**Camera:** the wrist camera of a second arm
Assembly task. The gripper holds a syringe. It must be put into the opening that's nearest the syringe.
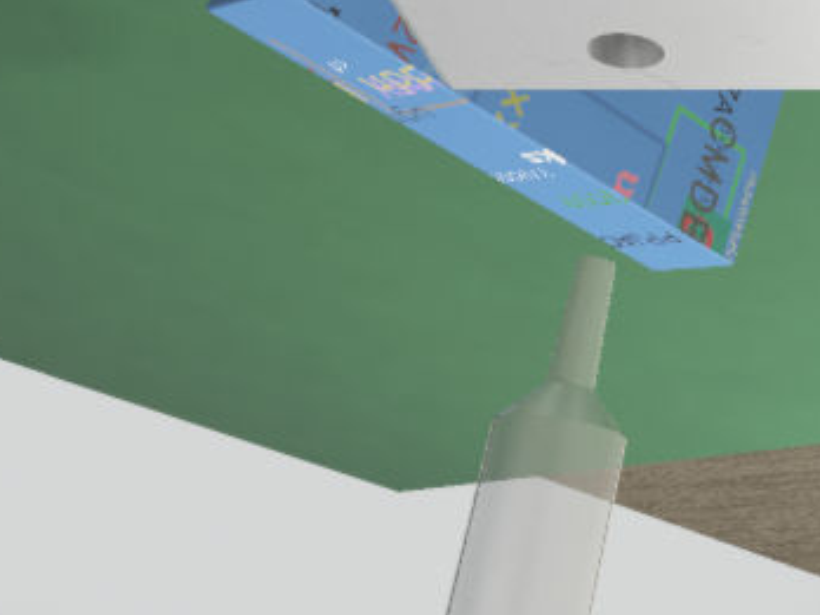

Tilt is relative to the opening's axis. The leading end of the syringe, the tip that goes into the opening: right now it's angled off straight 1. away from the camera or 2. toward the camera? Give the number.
2
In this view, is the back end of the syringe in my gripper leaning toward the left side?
Yes
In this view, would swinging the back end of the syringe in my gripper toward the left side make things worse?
Yes
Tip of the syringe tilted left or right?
Right
